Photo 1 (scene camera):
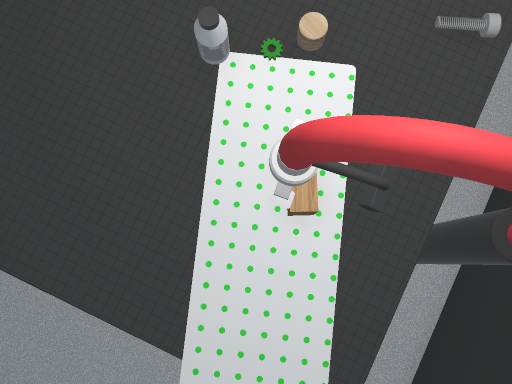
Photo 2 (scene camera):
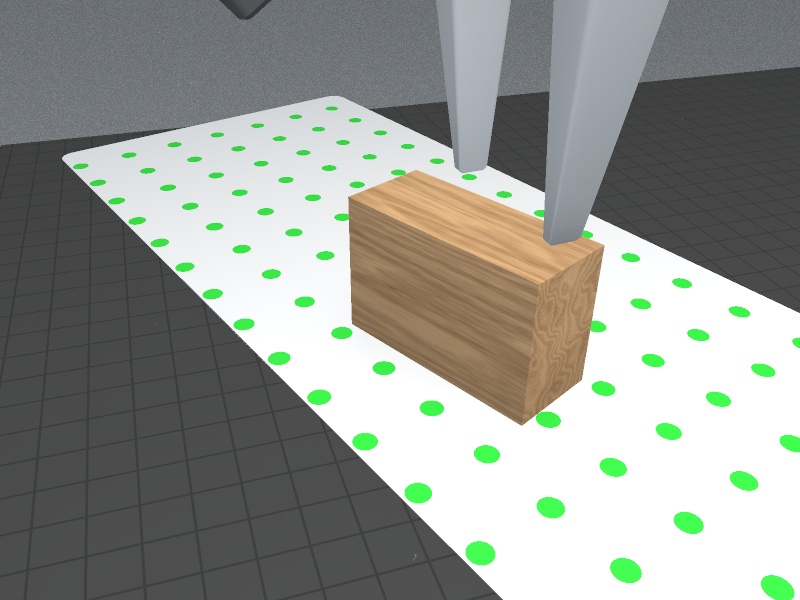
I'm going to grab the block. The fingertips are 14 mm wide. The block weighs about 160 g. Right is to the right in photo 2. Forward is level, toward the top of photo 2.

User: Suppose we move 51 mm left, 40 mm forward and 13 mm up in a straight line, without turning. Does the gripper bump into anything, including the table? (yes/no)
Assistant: no
